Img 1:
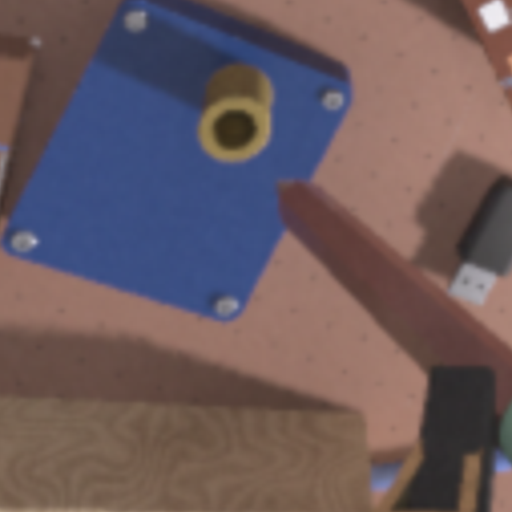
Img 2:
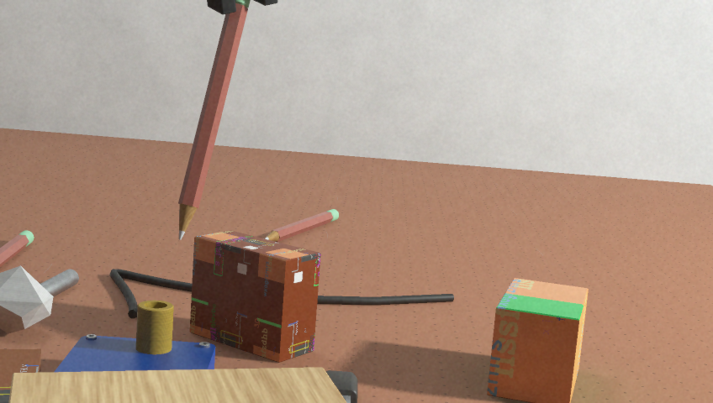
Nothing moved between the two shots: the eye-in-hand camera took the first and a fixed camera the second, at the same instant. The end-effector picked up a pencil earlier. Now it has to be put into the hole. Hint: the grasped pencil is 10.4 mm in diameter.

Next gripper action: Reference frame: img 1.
Tilt the pencil's back end 15 degrees to the left and 13 degrees away from the viewer, pivoting on its leading end. Move the pencil 11.0 mm to the left and 2.1 mm away from the viewer. Then push it straight in.
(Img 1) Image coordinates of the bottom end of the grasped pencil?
(278, 182)
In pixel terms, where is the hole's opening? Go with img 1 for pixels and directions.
(234, 129)
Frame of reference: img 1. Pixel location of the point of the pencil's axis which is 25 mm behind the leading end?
(310, 213)
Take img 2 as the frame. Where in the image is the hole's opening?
(155, 305)
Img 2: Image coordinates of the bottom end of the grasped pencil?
(179, 239)
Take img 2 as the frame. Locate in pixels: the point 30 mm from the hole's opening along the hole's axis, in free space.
(158, 245)
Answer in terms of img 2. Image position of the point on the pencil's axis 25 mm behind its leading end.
(192, 190)
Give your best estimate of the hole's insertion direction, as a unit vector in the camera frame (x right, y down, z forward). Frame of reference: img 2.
[-0.08, 0.98, 0.18]
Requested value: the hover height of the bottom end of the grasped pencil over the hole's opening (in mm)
32.3
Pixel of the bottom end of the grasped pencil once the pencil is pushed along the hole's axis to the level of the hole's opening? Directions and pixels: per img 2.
(176, 302)
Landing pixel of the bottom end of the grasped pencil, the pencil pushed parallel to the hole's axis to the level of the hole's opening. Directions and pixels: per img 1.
(279, 121)
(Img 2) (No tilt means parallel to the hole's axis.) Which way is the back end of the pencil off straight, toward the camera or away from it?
Away from the camera, by 16°.
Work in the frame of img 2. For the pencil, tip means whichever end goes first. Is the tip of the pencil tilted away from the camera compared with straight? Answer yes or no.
no
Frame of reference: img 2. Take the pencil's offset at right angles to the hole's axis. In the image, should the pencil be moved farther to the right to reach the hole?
No
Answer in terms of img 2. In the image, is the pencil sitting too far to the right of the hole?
Yes
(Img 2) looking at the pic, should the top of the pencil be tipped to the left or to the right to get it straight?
left
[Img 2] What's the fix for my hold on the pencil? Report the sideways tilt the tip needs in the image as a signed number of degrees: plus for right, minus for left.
11°
